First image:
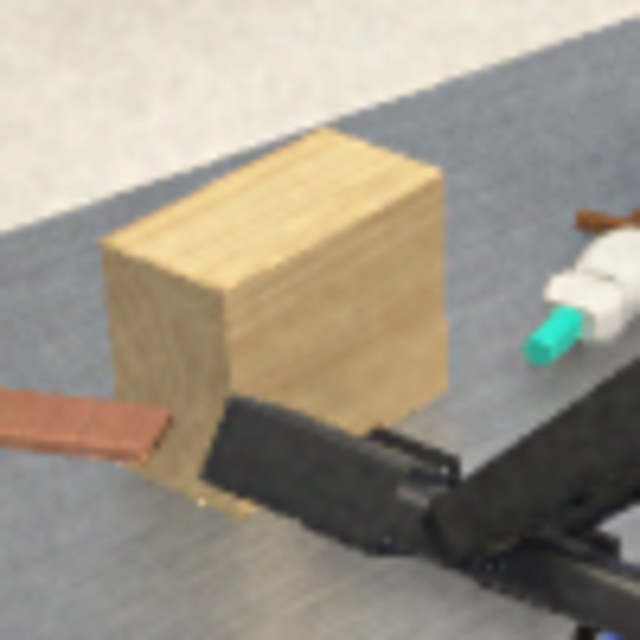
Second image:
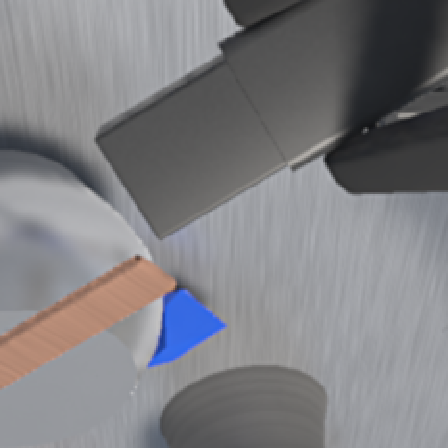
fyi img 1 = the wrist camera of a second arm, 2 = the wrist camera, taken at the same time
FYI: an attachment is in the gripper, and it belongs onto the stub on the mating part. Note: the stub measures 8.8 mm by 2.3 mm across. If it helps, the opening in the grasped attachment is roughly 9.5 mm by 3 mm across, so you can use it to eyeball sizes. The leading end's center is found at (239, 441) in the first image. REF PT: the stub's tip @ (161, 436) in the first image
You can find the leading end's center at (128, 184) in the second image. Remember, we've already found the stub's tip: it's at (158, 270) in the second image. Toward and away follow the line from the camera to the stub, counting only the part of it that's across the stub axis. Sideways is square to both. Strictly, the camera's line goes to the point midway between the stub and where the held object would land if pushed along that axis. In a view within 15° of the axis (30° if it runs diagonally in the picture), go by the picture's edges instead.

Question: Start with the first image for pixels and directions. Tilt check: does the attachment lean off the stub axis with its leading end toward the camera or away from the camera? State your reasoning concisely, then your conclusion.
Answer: If it were straight, the attachment would be seen about 74° from end-on
It's seen about 71° from end-on
Its tail end leans 74 - 71 = 3° toward the camera, so its leading end points away from the camera
=> away
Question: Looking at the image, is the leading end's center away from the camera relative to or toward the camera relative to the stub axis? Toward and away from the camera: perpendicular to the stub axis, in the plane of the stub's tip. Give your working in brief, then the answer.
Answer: The first image: leading end at (239, 441), stub at (161, 436)
The second image: leading end at (128, 184), stub at (158, 270)
Let g be the gap along the axis, d the offset away from the first image's camera, and s the offset downward in the first image
s ≈ -0.5 mm
In the first image it looks 7.8 mm out along the axis: 0.95 g + 0.31 d = 7.8
In the second image it looks -11.8 mm across the axis (down is positive): -0.98 d - 0.22 s = -11.8
Solving: g = 4.2 mm, d = 12.2 mm
=> away
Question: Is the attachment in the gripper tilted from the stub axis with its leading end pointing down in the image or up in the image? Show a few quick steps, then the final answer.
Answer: Leading end at (239, 441)
30 mm back along its center line: (507, 551)
If it were straight, that would be at (530, 475)
The difference has a component of 77.8 px down in the image
At about 10.02 px/mm, that's 77.8 / 10.02 = 7.8 mm
Its tail end leans asin(7.8 / 30) = 15° that way, so its leading end points up in the image
=> up
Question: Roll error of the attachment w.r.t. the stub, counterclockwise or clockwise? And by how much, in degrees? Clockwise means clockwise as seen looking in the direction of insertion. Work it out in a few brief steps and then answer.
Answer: Across its leading end, its midline runs from (223, 484) to (256, 398)
Matched to the stub, that would run from (234, 478) to (244, 403)
So it's rolled about 34° clockwise
=> 34 deg clockwise
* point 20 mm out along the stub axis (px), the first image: (362, 460)
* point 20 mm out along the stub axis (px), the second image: (276, 201)
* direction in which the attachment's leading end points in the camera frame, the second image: [-0.87, 0.49, 0.09]
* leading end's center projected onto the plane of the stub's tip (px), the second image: (104, 199)
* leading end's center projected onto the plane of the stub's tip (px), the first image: (199, 436)
